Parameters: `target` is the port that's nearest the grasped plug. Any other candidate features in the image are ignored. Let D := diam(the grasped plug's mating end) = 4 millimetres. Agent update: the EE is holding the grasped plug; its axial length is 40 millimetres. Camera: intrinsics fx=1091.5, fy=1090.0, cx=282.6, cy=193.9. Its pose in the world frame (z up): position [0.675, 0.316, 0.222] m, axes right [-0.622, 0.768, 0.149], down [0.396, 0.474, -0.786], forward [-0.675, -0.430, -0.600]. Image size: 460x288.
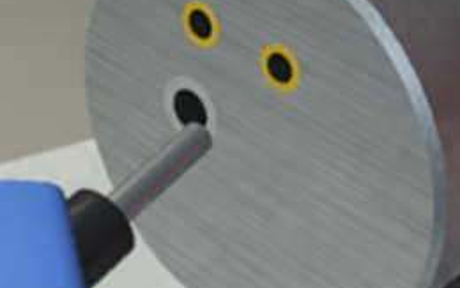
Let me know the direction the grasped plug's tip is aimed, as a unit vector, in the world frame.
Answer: [-0.98, -0.10, 0.17]
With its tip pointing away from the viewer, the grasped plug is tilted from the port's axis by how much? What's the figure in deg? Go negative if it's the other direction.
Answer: -3
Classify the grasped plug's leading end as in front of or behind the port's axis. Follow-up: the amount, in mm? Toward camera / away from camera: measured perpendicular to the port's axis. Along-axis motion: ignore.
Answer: In front, 0.5 mm
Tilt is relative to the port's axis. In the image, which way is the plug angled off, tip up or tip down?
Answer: Tip up
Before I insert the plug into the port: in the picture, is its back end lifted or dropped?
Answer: Dropped
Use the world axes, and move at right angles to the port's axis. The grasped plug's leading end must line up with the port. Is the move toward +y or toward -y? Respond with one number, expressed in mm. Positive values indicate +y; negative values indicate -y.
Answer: -2.4
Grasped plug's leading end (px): (202, 134)
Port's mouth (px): (279, 68)
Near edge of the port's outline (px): (290, 62)
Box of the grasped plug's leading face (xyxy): [193, 124, 211, 143]
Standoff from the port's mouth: 17.4 mm
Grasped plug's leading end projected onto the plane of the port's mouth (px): (291, 86)
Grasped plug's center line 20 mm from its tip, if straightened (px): (77, 201)
